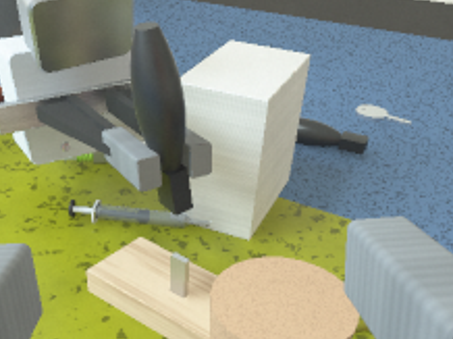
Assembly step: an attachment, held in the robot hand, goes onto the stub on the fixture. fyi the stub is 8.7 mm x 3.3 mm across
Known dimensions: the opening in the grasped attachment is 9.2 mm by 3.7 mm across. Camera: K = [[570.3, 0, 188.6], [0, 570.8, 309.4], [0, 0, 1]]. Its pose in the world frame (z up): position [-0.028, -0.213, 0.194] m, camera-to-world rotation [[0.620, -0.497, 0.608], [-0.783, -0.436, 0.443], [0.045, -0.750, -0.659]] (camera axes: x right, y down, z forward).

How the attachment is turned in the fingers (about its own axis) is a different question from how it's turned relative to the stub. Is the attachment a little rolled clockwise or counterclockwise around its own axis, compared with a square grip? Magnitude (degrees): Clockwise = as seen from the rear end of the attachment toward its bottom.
counterclockwise, 4.2 deg

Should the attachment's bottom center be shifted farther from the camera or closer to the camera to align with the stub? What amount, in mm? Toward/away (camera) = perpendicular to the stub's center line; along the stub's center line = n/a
closer, 2 mm

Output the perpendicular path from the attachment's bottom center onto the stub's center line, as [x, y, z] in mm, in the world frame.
[-0.1, -3.5, 0.0]

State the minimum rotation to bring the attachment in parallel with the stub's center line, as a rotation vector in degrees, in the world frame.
[7, 7, 0]

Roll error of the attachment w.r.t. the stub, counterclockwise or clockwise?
clockwise

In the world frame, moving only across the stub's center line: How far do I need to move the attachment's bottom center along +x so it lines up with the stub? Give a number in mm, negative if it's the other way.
0

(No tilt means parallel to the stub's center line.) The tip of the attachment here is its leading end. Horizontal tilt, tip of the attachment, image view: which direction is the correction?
Left

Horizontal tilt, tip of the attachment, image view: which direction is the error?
Right

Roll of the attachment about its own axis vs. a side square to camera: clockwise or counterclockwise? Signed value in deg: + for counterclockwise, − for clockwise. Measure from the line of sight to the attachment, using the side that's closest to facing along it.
25.4

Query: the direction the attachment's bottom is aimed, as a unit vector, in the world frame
[0.12, -0.13, -0.98]

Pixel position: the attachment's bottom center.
(176, 205)

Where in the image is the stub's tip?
(180, 257)

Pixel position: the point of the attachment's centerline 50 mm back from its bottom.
(157, 93)

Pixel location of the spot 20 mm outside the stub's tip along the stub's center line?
(181, 220)

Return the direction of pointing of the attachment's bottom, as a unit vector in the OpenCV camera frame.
[0.13, 0.74, 0.66]

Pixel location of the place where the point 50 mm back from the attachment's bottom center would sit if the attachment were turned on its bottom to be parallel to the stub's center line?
(180, 91)

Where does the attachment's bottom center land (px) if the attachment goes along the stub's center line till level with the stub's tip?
(174, 254)

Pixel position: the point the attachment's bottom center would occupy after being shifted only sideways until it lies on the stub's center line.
(182, 208)
